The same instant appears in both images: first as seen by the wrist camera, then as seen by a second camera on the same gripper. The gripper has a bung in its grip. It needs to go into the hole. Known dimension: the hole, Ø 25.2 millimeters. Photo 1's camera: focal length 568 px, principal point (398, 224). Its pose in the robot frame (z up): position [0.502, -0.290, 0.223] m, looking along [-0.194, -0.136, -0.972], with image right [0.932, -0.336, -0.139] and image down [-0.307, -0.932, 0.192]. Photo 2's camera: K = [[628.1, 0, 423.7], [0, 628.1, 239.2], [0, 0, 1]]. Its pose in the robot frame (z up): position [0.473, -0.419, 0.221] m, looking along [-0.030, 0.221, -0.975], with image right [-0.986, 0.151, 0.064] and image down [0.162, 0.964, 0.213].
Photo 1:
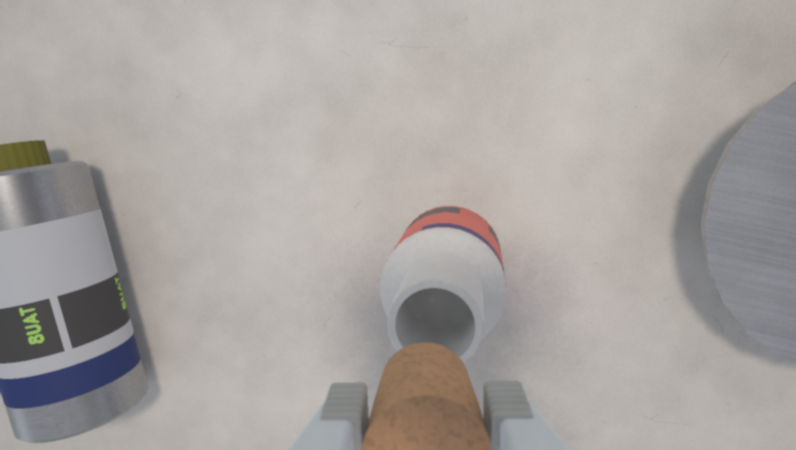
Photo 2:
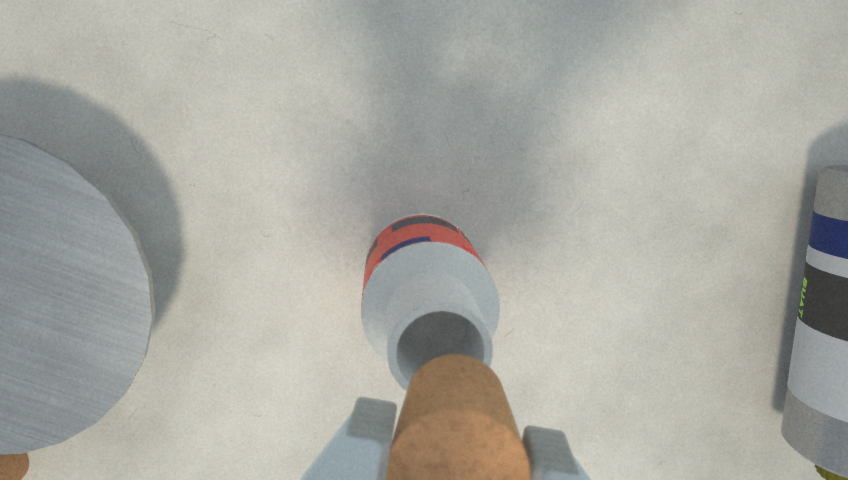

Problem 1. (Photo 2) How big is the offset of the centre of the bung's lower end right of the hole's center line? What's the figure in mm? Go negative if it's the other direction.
0.9
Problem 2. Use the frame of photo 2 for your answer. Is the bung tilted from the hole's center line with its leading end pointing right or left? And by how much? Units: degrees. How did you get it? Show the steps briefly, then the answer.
Leading end at (455, 400)
30 mm back along its center line: (457, 473)
If it were straight, that would be at (473, 476)
The difference has a component of 15.3 px left
At about 5.44 px/mm, that's 15.3 / 5.44 = 2.8 mm
Its rear end leans asin(2.8 / 30) = 5° that way, so its leading end points right
Answer: right, 5°
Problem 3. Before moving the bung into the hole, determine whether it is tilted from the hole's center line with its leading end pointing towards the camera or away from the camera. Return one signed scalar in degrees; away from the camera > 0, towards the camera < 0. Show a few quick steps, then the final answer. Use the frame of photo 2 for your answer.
Leading end at (455, 400)
30 mm back along its center line: (457, 473)
If it were straight, that would be at (473, 476)
The difference has a component of 6.1 px towards the camera
At about 4.85 px/mm, that's 6.1 / 4.85 = 1.3 mm
Its rear end leans asin(1.3 / 30) = 2° that way, so its leading end points away from the camera
Answer: 2
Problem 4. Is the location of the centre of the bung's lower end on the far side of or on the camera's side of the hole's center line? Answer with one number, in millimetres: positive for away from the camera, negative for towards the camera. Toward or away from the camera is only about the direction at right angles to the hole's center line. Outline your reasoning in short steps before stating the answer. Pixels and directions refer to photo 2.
Photo 2: leading end at (455, 400), hole at (440, 353)
Photo 1: leading end at (425, 384), hole at (434, 326)
Let g be the gap along the axis, d the offset away from photo 2's camera, and s the offset to the right in photo 2
s ≈ 0.9 mm
In photo 2 it looks 11.2 mm out along the axis: 0.39 g + 0.92 d - 0.01 s = 11.2
In photo 1 it looks 14.8 mm out along the axis: 0.37 g - 0.77 d + 0.52 s = 14.8
Solving: g = 34.1 mm, d = -2.3 mm
Answer: -2.3
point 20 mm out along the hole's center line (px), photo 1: (429, 352)
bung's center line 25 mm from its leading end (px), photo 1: (426, 438)
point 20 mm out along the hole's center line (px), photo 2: (447, 384)
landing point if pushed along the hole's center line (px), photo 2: (441, 345)
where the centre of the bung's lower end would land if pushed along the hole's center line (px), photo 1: (435, 333)
